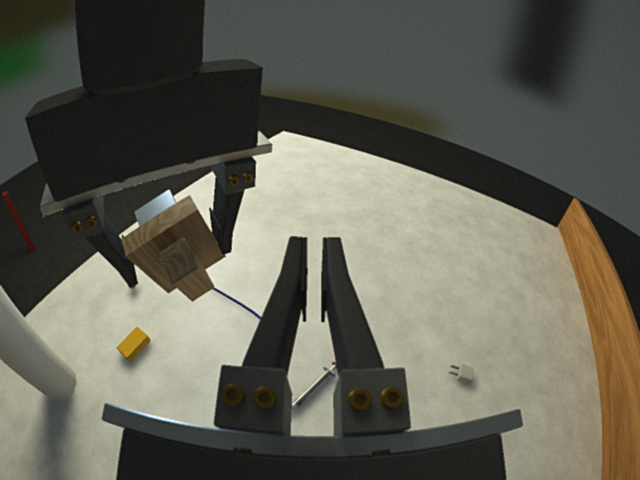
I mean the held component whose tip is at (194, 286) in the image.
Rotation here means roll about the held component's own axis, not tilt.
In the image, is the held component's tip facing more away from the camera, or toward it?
Toward

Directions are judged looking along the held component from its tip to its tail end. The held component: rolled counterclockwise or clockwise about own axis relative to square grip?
Counterclockwise
